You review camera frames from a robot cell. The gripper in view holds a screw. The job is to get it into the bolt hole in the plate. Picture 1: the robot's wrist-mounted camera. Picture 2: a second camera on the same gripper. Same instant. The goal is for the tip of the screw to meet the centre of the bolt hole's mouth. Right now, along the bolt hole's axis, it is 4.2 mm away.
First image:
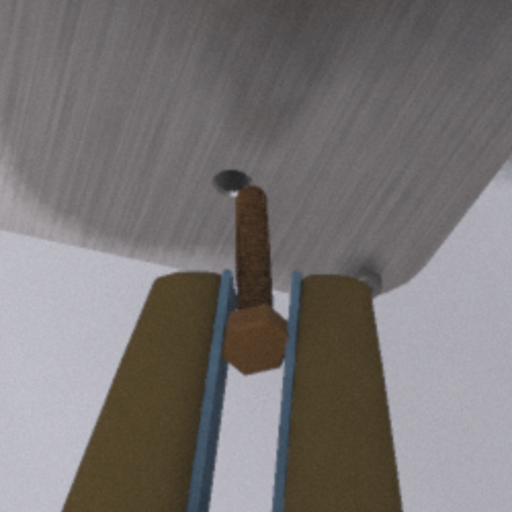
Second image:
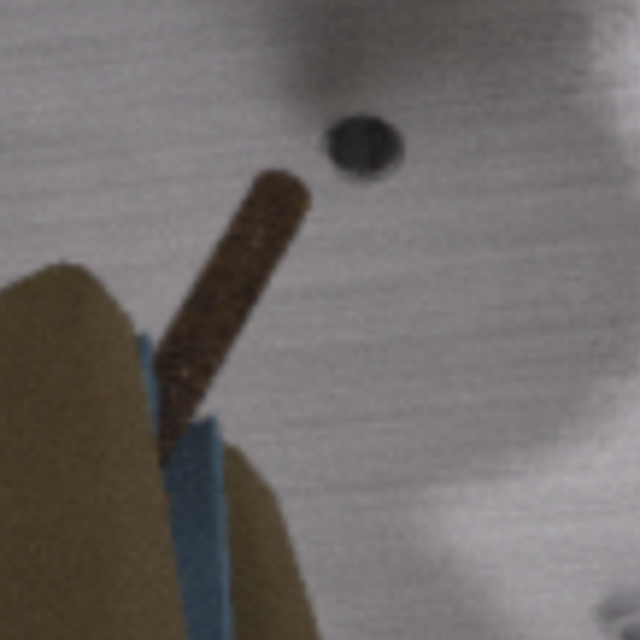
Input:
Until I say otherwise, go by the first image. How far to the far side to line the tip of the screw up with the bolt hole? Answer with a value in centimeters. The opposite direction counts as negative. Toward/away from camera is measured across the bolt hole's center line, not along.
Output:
0.31
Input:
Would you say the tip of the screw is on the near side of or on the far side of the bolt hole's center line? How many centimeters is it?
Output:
0.31 cm to the near side
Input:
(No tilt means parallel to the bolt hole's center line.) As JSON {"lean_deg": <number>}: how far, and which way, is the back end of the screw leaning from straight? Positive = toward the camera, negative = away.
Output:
{"lean_deg": 20}
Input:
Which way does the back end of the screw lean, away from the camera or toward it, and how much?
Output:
Toward the camera, 20 degrees.
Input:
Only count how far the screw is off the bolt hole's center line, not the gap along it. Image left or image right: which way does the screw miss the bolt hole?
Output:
Image right
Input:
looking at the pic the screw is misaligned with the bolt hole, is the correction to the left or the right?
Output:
to the left
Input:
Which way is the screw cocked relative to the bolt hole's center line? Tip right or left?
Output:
Left
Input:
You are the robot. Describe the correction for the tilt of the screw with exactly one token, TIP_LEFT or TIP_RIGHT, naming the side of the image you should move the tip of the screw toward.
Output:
TIP_RIGHT
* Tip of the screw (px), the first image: x=251, y=197
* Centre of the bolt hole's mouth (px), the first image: x=232, y=183
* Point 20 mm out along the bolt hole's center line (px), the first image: x=207, y=366
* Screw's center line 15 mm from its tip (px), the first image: x=254, y=296
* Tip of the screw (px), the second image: x=283, y=191
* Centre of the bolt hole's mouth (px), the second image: x=362, y=150
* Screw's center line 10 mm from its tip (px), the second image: x=200, y=336
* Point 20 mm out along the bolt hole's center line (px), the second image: x=365, y=447
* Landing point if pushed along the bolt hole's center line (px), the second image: x=285, y=137
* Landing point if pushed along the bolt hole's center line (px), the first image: x=254, y=165
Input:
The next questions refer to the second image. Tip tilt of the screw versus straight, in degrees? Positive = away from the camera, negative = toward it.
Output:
-3°
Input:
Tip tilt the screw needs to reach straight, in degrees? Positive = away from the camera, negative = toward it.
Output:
+3°
